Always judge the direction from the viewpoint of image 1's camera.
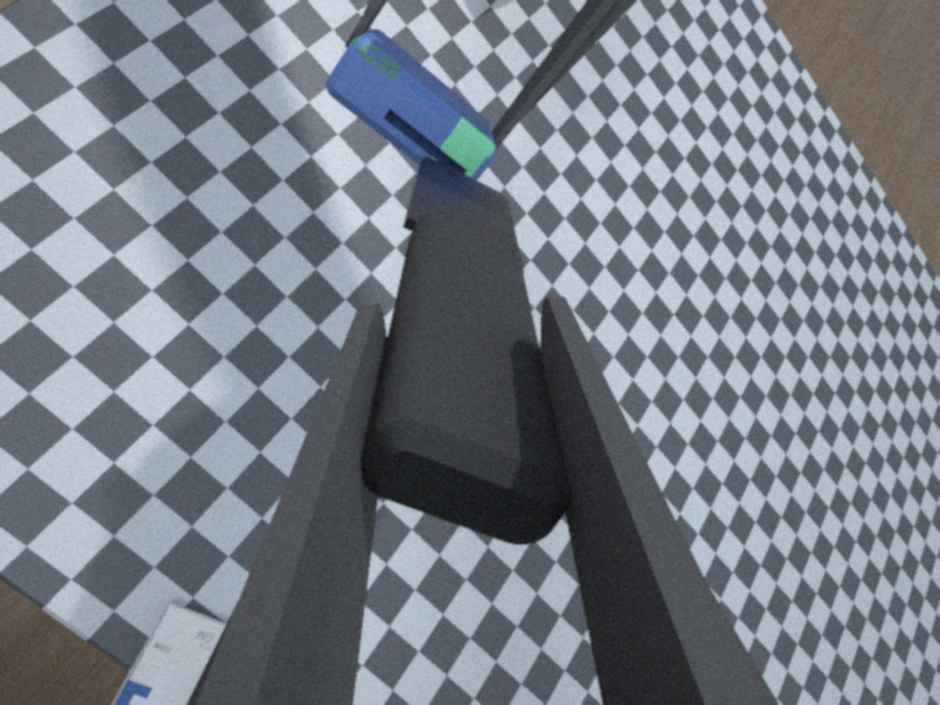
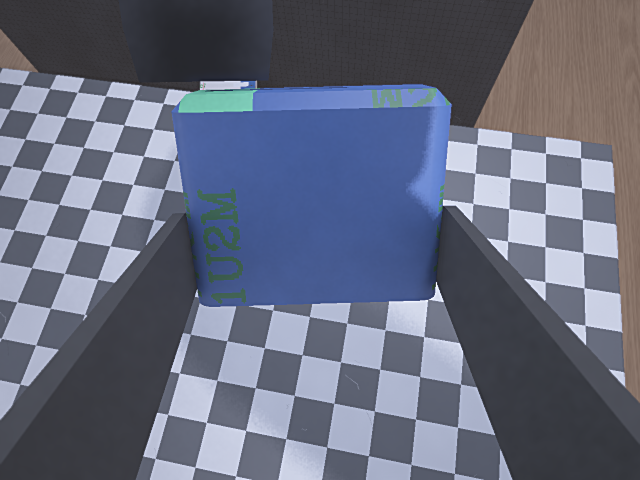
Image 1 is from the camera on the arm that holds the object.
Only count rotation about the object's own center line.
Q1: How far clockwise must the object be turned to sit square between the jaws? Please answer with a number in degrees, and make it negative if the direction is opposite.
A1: -28
